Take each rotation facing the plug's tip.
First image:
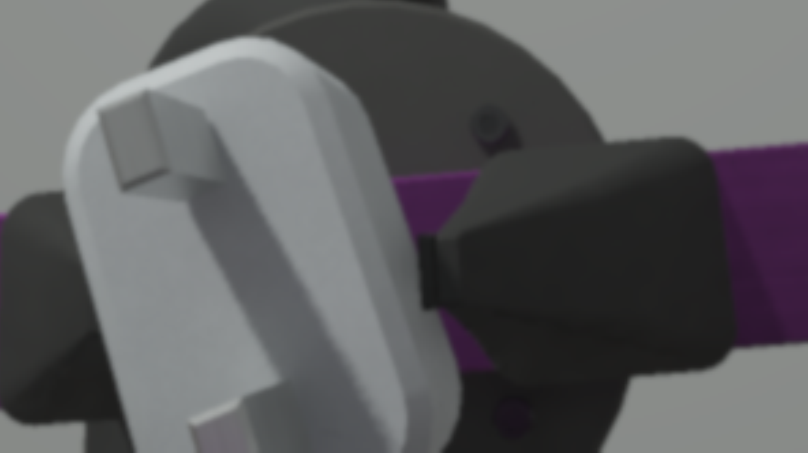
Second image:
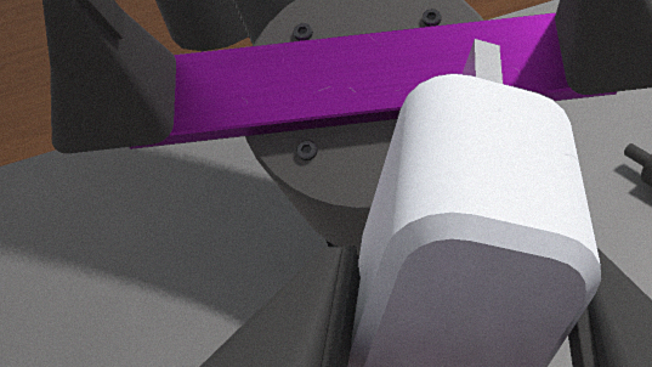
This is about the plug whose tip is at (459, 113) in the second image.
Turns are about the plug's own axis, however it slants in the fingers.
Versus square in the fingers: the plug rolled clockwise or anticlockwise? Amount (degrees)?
anticlockwise, 17°
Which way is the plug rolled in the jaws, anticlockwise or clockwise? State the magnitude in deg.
anticlockwise, 17°
